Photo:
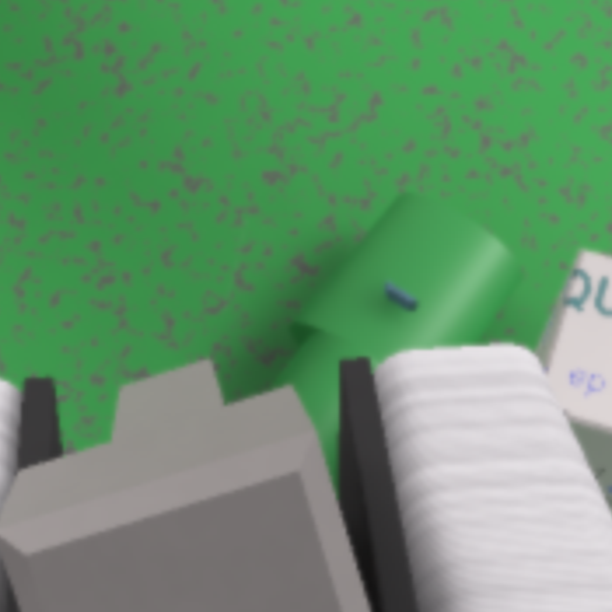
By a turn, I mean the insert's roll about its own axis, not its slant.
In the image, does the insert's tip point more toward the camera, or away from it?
away
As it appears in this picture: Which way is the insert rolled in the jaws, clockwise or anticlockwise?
anticlockwise
